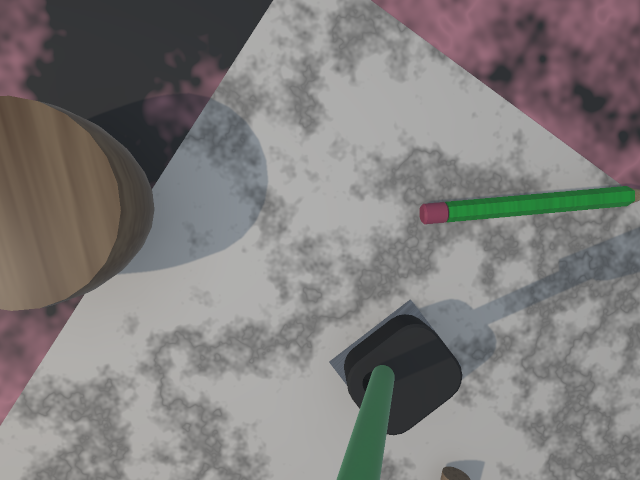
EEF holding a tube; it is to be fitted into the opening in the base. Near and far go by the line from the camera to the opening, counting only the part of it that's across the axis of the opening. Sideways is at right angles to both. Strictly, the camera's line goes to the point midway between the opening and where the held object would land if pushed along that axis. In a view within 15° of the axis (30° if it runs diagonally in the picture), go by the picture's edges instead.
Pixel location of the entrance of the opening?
(375, 383)
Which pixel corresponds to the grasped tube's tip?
(383, 376)
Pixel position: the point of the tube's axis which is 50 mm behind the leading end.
(370, 427)
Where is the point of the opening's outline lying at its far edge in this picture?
(379, 395)
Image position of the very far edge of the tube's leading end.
(387, 387)
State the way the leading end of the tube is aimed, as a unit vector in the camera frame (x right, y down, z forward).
[0.23, 0.03, 0.97]
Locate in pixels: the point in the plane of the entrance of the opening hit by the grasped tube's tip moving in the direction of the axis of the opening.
(382, 374)
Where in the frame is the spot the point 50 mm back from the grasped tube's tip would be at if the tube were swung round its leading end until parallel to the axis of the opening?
(409, 434)
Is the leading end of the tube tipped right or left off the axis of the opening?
right
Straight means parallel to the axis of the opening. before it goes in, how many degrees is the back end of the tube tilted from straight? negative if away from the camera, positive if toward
+7°
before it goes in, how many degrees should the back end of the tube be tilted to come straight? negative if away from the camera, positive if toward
-7°
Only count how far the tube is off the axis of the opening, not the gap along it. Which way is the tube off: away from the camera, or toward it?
toward
